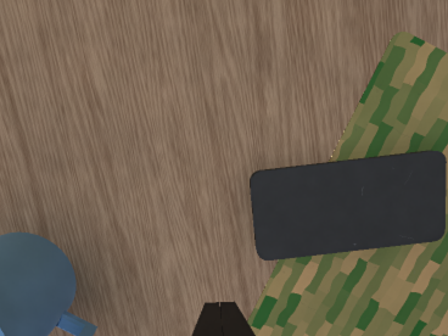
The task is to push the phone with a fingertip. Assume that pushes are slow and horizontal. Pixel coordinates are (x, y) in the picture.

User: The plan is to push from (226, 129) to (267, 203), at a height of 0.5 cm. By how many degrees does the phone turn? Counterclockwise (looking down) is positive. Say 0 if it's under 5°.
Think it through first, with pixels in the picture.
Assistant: In the picture, it goes mostly down.
The center of mass is at (347, 206).
The push's line passes left of the center of mass.
Pushing down, left of the center of mass, turns it counterclockwise.
Answer: 13
